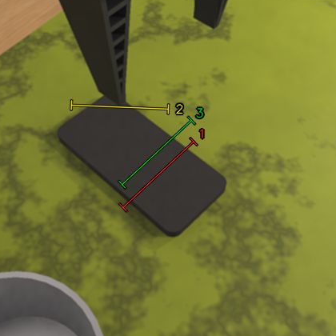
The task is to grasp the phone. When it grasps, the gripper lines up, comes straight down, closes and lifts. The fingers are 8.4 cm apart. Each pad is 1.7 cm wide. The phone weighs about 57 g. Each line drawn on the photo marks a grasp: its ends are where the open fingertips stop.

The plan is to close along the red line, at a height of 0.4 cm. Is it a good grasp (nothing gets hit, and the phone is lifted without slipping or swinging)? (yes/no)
yes
